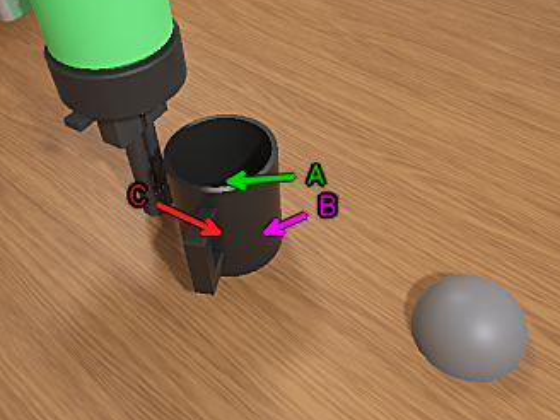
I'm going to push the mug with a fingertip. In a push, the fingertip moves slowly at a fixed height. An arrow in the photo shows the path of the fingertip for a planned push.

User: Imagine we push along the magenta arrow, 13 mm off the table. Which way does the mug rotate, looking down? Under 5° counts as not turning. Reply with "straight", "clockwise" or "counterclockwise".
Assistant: clockwise
